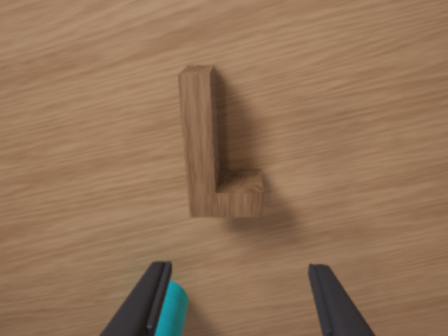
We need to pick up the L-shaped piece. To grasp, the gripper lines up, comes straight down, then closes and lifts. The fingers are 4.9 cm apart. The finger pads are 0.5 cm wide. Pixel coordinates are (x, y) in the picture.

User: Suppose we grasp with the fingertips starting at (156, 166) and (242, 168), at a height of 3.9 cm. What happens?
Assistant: The fingers miss it, and close on air.
